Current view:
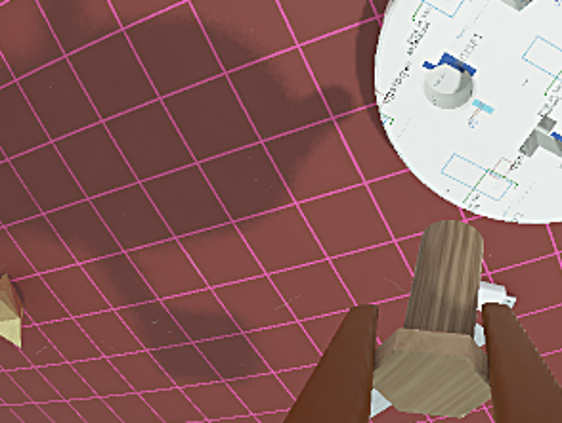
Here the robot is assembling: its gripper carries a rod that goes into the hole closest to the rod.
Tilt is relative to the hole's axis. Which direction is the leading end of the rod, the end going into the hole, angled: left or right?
right

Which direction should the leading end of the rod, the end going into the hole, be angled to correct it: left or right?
left

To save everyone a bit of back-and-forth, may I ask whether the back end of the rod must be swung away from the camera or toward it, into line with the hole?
Toward

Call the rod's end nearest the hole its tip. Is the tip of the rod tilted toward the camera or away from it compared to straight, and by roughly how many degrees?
Toward the camera, 7°

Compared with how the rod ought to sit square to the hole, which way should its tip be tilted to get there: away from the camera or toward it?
Away from the camera
